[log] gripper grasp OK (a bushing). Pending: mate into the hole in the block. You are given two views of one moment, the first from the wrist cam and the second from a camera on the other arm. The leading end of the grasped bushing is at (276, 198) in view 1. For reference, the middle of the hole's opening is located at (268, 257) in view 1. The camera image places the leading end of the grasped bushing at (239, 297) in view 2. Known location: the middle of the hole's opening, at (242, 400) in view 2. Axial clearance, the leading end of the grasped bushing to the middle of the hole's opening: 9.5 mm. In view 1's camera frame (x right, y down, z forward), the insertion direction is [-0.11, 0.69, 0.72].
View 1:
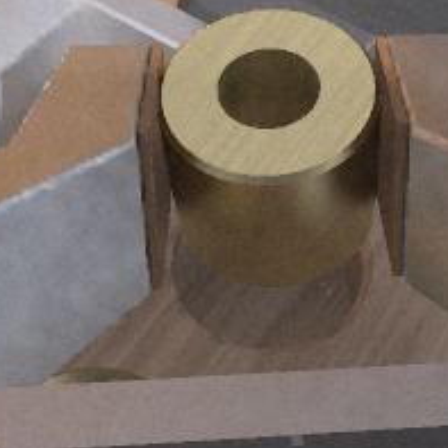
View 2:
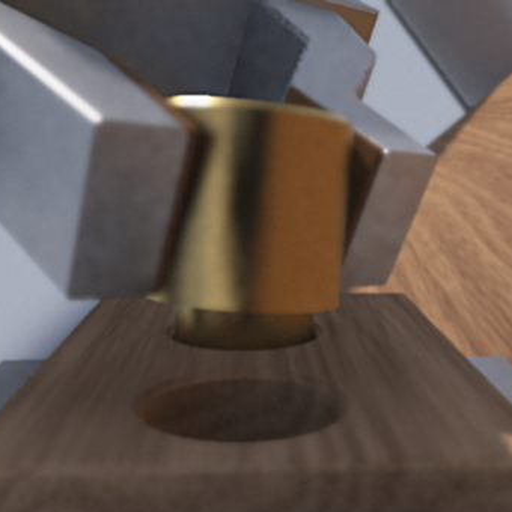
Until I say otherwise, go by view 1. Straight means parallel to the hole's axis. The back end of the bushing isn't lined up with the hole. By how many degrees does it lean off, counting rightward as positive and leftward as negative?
-6°
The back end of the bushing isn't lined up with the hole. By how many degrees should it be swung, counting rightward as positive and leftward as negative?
+6°
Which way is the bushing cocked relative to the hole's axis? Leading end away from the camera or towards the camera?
Away
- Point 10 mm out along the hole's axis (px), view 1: (275, 193)
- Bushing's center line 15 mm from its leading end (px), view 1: (268, 88)
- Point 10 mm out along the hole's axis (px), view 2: (241, 291)
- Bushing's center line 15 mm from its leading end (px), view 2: (251, 115)
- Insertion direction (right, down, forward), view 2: [-0.01, 0.96, 0.29]
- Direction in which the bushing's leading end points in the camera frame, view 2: [-0.08, 0.98, 0.20]
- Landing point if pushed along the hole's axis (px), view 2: (240, 400)
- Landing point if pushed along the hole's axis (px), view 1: (270, 258)
